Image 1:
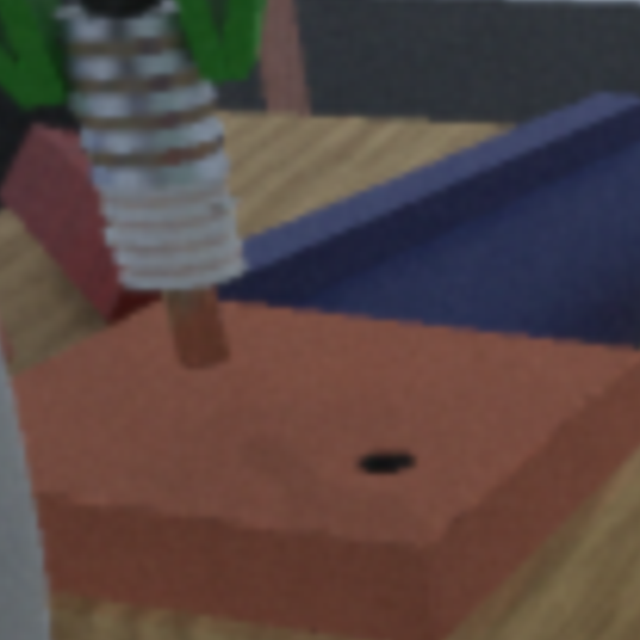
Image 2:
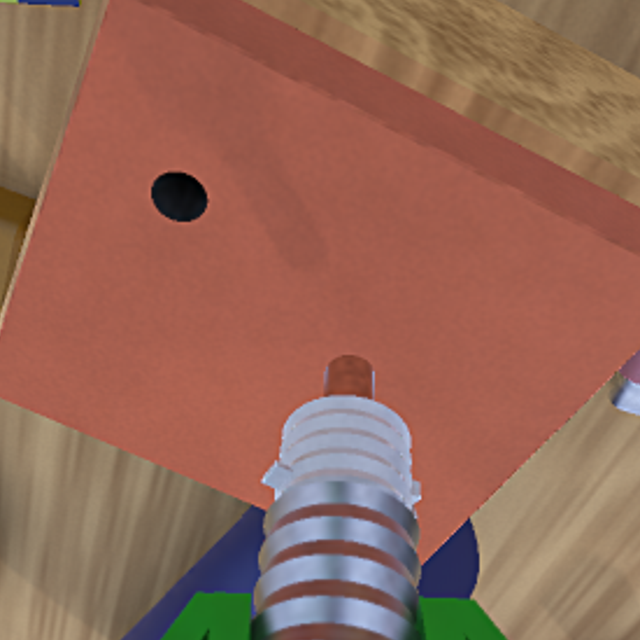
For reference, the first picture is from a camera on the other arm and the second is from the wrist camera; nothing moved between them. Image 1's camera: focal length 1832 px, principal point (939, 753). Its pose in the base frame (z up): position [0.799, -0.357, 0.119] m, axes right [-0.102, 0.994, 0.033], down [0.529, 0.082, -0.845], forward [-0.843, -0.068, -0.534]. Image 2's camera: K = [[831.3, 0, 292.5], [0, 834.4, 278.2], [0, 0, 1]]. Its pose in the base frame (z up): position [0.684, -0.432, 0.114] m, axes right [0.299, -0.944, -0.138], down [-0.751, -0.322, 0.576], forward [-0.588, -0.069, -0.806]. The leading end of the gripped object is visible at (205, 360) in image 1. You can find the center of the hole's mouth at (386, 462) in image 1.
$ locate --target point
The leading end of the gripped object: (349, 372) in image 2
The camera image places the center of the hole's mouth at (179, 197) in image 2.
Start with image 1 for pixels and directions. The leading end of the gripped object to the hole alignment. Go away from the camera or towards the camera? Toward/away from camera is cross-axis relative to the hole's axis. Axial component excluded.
Towards
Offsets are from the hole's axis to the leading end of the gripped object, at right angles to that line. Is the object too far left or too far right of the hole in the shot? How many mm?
Left, 15.2 mm
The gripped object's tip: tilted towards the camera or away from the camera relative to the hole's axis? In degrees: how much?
Towards, 2°
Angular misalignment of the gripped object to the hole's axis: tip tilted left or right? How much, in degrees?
Right, 2°
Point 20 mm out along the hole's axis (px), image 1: (357, 259)
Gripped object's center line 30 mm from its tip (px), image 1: (131, 48)
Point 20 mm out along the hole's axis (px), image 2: (114, 327)
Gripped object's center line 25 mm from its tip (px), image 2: (337, 602)
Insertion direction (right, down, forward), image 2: [0.14, -0.58, 0.81]
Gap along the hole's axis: 5.4 mm
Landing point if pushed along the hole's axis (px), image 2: (354, 337)
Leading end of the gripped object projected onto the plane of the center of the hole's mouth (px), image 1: (214, 411)
